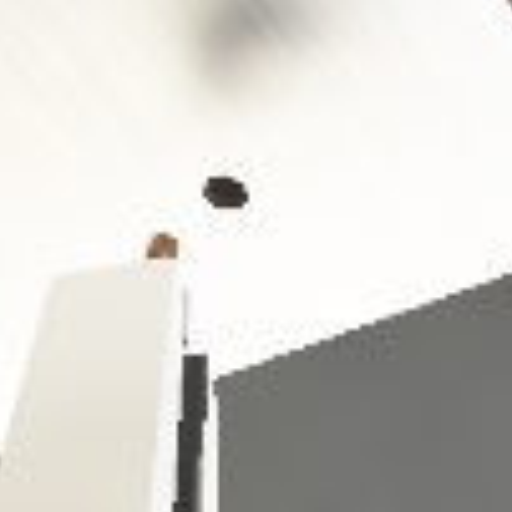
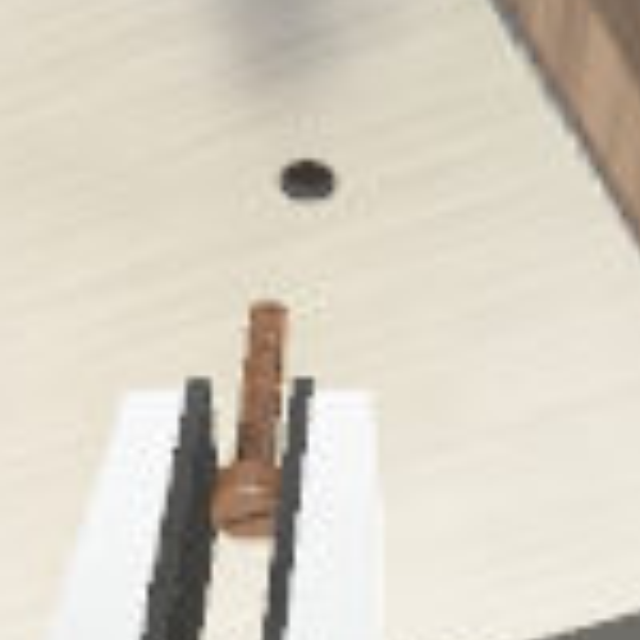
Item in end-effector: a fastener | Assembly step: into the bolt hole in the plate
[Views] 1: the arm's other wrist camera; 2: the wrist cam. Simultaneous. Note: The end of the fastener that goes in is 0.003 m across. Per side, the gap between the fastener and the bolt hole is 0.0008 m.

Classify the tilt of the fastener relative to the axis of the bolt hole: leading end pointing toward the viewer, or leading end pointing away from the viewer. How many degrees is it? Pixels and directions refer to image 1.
Can't tell exactly from this view: somewhere between 42° toward and 9° away. A closer look or another angle would help.

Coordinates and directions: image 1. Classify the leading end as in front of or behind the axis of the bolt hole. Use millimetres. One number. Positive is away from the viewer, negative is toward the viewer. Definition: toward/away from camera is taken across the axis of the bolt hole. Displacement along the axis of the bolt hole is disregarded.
-1

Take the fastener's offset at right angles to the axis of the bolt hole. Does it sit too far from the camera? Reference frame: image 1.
No.

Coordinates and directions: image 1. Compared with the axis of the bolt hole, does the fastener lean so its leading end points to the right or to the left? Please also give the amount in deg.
Unclear from this view: probably between 7° left and 44° right. A closer look or another angle would help.
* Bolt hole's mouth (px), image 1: (225, 193)
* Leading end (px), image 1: (165, 244)
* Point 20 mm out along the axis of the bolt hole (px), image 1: (180, 351)
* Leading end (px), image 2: (269, 313)
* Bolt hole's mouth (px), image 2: (307, 181)
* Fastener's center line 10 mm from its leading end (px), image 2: (258, 428)
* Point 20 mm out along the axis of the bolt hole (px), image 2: (297, 398)
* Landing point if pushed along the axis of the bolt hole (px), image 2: (275, 212)
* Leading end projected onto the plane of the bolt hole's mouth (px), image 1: (188, 172)

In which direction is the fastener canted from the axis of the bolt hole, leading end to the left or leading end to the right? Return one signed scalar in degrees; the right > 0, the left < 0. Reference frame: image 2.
2
